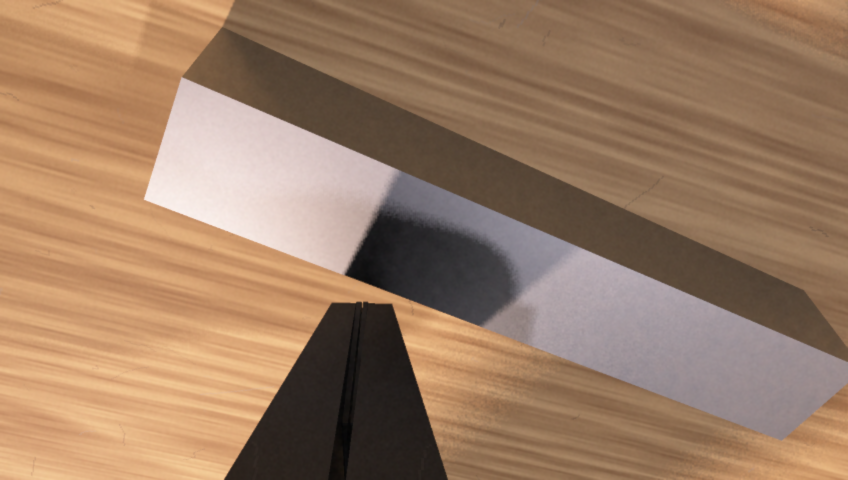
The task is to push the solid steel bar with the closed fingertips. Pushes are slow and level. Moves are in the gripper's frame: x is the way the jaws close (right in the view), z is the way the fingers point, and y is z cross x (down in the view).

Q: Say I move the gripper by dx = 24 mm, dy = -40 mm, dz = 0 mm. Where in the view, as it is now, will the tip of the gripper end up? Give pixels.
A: (507, 139)

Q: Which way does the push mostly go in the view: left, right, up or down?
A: up

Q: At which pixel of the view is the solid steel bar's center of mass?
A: (526, 252)

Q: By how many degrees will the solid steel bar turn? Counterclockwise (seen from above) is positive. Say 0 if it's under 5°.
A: -33
